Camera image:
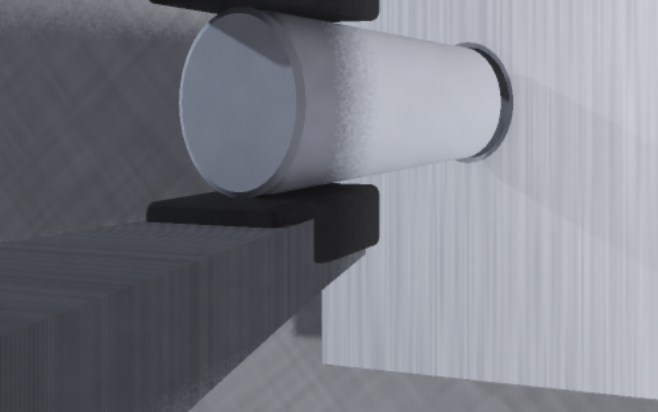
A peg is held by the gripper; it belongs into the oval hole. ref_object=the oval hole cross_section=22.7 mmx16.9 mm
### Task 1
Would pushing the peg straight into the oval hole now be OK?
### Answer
Yes. It's lined up and straight, so guide it straight in.
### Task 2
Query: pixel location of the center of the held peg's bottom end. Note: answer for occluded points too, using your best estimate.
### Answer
[461, 102]
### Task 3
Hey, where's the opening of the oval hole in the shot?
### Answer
[467, 102]
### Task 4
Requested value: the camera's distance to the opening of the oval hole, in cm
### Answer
21.5 cm
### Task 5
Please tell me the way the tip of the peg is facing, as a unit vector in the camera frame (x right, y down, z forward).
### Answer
[0.39, 0.00, 0.92]
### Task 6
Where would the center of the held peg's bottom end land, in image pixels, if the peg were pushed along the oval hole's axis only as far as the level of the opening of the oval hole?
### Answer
[467, 102]
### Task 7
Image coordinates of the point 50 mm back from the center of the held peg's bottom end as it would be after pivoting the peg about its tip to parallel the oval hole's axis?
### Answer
[377, 102]
